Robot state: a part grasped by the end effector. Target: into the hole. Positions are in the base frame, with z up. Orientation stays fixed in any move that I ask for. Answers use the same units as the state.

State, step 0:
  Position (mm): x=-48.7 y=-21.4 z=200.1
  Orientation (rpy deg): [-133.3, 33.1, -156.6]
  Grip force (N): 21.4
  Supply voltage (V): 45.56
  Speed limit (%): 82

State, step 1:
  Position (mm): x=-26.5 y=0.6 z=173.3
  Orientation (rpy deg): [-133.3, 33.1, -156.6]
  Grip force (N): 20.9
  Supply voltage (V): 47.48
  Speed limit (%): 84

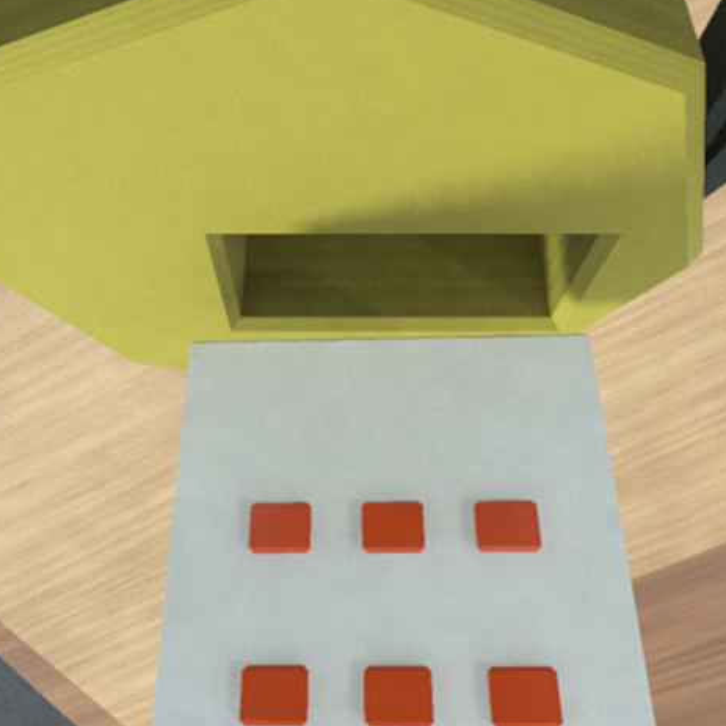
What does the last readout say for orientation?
[-133.3, 33.1, -156.6]
